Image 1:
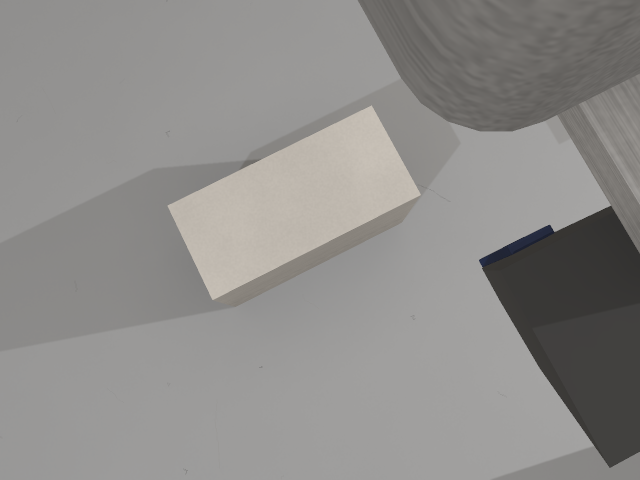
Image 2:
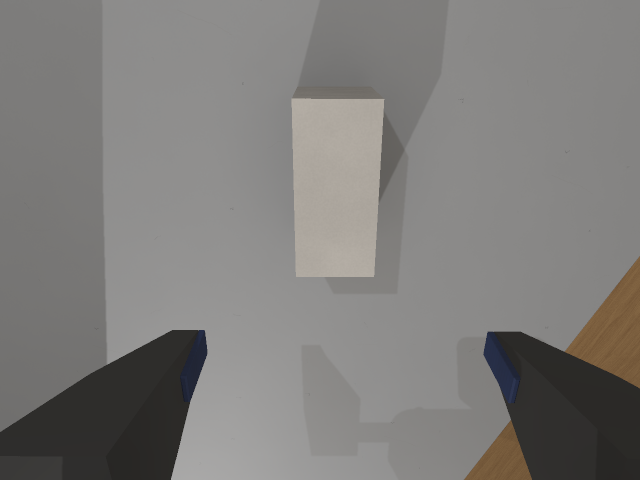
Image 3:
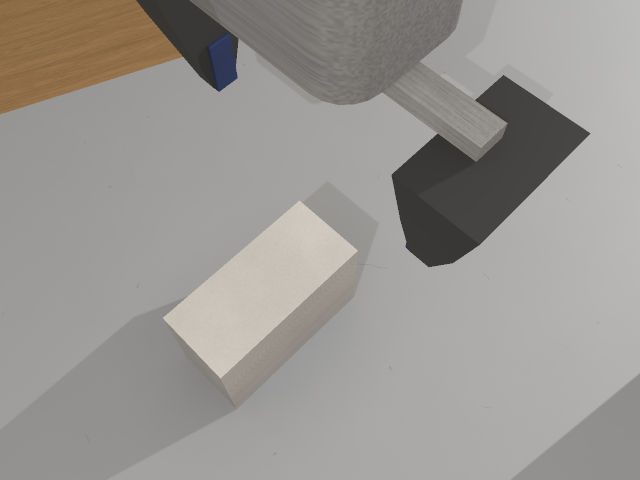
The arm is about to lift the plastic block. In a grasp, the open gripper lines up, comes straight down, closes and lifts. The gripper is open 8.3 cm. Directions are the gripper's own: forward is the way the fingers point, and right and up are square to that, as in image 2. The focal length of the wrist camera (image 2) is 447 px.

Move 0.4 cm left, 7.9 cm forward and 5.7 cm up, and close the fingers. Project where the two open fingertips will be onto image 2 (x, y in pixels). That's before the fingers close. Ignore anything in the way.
(228, 106) and (432, 107)

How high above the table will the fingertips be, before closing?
1.2 cm

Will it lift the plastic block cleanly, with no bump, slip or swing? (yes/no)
yes
